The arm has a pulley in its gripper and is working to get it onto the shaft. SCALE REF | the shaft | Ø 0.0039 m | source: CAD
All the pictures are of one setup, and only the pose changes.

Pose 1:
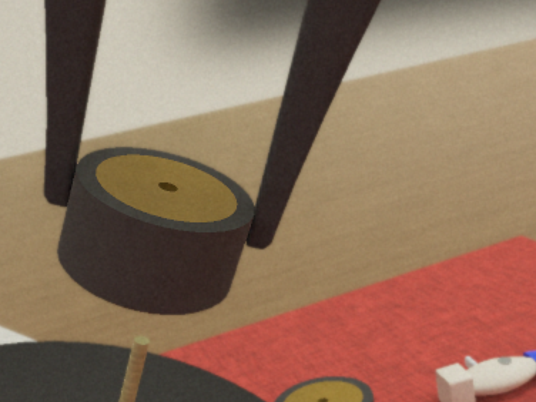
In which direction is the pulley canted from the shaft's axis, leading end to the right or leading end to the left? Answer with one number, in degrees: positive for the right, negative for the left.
-1.9
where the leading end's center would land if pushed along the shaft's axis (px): (123,358)

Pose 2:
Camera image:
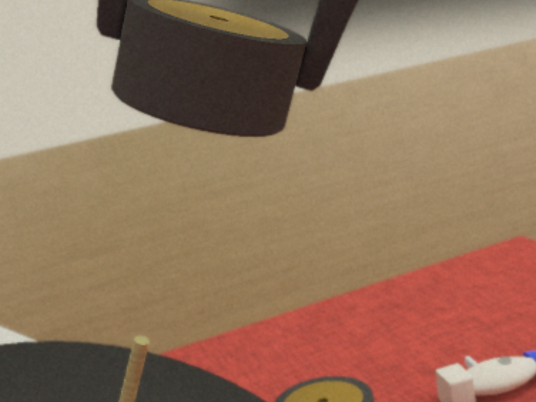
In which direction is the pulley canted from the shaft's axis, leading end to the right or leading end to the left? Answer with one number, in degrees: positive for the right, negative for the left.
1.1
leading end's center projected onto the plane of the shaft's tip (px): (143,335)

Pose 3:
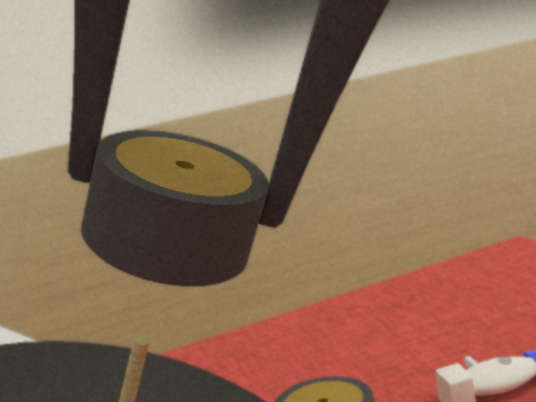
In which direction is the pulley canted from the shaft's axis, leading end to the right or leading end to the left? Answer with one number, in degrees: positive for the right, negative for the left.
0.0
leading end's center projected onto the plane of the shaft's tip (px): (141,340)

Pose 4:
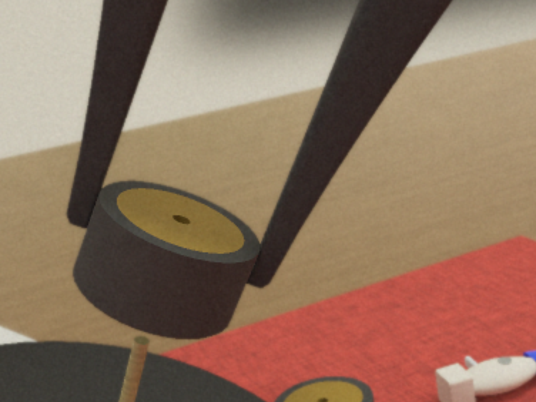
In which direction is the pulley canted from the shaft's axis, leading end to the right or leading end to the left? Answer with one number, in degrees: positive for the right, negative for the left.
-6.4
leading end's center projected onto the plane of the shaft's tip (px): (141,340)

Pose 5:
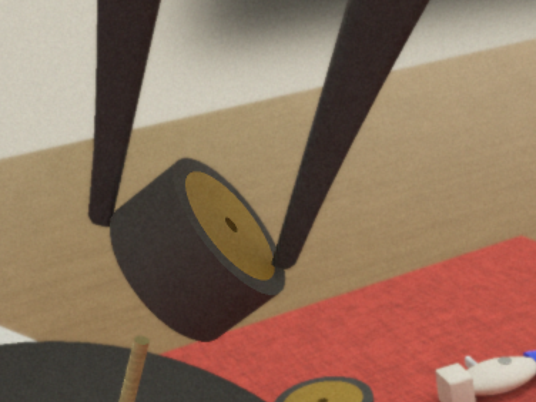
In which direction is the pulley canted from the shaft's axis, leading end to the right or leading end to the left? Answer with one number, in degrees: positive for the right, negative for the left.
-34.5
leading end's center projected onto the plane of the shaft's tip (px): (151,336)

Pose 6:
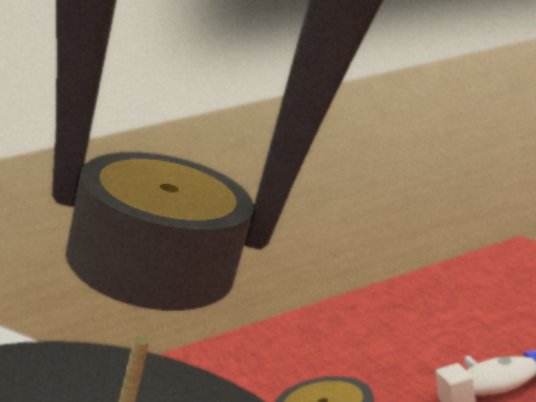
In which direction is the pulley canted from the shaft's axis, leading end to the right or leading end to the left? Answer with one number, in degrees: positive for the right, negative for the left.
0.5
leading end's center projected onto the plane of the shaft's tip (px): (132,343)

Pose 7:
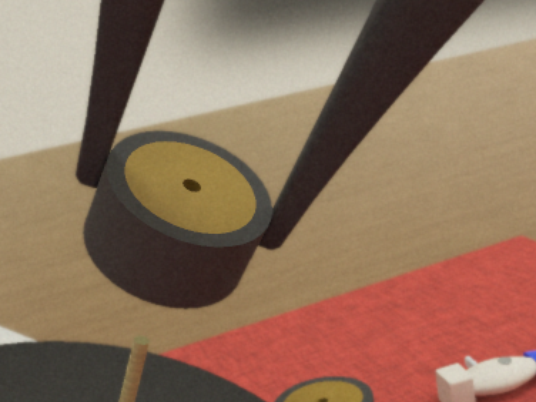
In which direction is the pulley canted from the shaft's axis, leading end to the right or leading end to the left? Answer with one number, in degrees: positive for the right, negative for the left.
-7.3
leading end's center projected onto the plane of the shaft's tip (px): (144,331)

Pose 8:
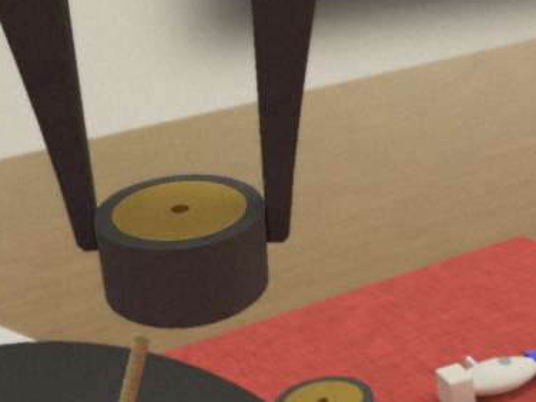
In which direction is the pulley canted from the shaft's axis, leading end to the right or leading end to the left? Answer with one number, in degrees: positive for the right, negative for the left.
17.7
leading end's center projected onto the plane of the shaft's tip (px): (173,340)
